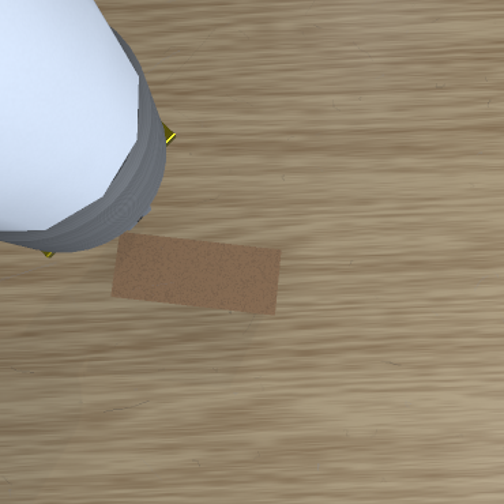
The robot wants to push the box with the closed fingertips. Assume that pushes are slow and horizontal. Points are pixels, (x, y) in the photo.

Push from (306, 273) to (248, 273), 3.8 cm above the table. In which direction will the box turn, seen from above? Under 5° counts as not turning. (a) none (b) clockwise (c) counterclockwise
a
